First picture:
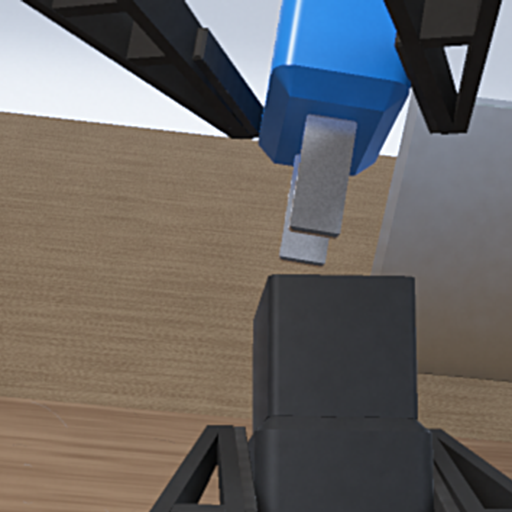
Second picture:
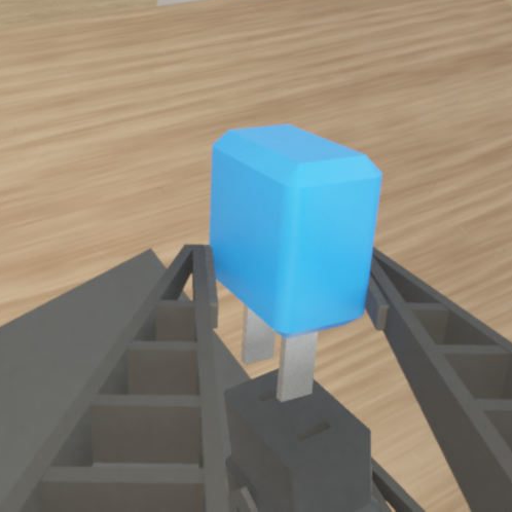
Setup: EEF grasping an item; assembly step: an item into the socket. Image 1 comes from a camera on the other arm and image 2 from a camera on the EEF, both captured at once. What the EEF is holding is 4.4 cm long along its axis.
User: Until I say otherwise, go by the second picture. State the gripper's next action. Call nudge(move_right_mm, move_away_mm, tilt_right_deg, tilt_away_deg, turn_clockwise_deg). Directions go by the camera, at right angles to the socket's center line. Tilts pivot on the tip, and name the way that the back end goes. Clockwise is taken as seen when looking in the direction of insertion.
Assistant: nudge(2.9, -0.5, -8, -4, 0)

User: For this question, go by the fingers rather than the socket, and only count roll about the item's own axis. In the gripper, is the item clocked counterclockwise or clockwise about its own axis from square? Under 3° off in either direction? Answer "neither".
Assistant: counterclockwise
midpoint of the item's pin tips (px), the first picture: [307, 249]
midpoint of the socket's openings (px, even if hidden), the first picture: [326, 301]
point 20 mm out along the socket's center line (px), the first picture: [325, 152]
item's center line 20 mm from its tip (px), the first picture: [329, 107]
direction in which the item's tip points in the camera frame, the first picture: [-0.17, 0.97, -0.15]
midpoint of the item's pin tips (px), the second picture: [274, 378]
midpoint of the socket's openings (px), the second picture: [293, 411]
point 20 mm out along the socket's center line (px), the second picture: [286, 320]
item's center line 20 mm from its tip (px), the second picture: [282, 279]
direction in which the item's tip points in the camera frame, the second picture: [-0.01, 0.93, 0.38]
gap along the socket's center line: 7.4 mm
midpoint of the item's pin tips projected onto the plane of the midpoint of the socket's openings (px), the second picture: [277, 409]
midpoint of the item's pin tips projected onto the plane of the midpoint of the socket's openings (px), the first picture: [307, 305]
